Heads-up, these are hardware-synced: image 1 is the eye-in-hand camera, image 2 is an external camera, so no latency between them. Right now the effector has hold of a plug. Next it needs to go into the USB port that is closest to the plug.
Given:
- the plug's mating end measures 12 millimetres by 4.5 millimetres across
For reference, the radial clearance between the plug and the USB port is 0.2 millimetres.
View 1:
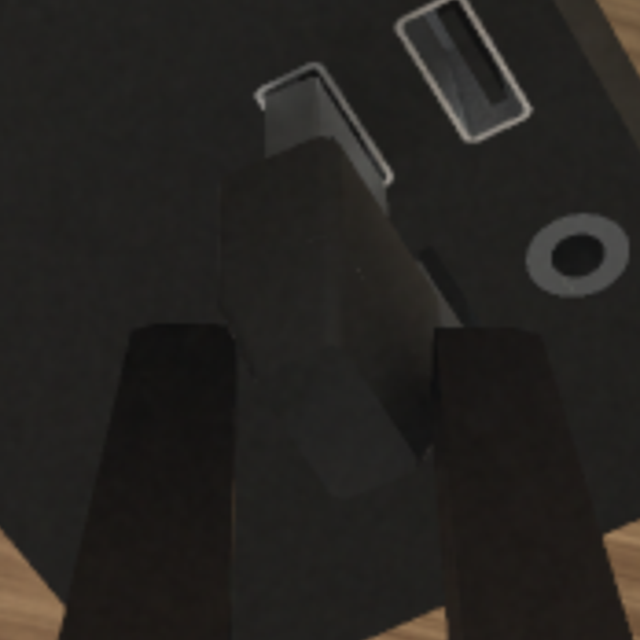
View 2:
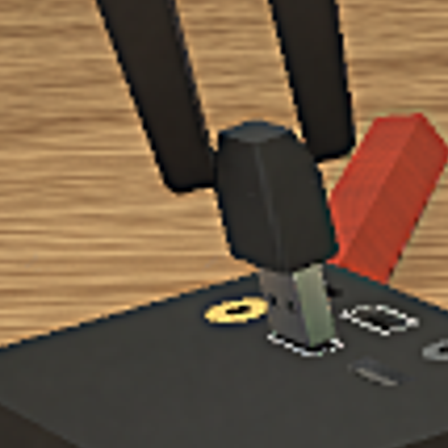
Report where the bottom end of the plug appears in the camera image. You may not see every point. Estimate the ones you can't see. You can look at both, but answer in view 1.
(325, 141)
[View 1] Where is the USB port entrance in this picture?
(325, 136)
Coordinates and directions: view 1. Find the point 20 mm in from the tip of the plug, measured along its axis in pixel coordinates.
(333, 315)
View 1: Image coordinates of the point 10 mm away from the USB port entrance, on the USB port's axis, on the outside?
(340, 217)
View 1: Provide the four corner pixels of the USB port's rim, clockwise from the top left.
(259, 93), (315, 65), (388, 178), (333, 204)
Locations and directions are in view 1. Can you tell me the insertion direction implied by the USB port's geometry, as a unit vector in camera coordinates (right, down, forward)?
[-0.07, -0.46, 0.88]
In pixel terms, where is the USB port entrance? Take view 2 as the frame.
(305, 341)
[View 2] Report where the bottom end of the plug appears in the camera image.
(304, 335)
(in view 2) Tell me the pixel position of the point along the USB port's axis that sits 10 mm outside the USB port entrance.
(295, 273)
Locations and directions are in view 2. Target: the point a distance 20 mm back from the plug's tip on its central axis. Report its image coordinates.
(272, 202)
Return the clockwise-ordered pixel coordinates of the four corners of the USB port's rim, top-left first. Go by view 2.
(270, 336), (300, 327), (341, 345), (311, 354)
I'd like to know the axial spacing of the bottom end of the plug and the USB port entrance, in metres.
0.001
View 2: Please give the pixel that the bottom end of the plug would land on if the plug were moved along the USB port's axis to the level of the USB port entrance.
(305, 340)
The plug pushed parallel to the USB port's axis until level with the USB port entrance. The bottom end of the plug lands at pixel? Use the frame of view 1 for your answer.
(324, 135)
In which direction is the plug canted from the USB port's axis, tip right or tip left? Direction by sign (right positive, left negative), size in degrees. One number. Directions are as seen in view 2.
5
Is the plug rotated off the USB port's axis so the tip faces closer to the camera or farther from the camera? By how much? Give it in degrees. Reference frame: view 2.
0 degrees
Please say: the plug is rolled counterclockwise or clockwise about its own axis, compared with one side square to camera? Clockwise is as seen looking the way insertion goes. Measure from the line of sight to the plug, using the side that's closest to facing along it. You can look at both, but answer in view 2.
Counterclockwise
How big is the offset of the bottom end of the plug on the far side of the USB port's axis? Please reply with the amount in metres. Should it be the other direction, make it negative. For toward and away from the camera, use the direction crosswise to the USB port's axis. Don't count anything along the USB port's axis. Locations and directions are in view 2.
0.000
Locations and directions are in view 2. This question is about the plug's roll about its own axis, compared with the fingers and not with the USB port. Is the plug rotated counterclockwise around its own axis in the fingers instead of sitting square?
Yes
